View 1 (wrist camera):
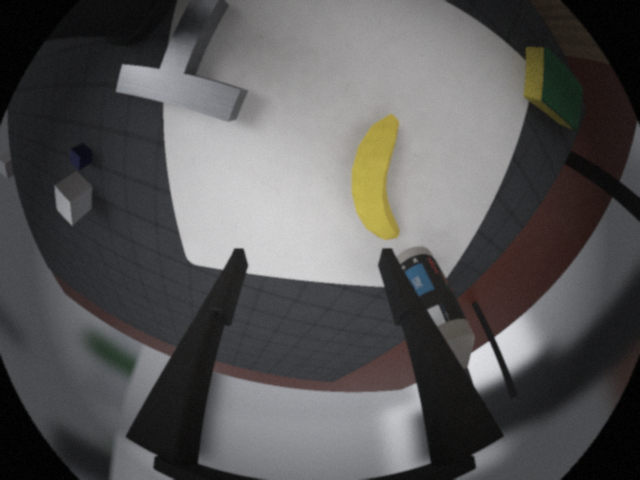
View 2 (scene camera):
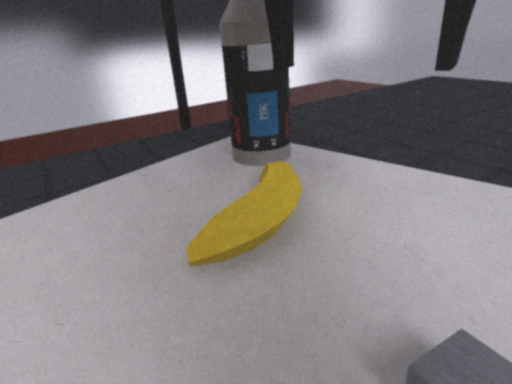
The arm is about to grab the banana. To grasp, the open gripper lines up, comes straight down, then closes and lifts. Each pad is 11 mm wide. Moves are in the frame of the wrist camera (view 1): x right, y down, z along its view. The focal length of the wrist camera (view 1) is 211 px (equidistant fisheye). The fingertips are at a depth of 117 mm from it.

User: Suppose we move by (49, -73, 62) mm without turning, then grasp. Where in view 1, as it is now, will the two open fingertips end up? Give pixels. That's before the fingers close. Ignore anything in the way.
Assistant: (327, 168) and (408, 173)

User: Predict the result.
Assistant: It's held firmly, and lifts cleanly.
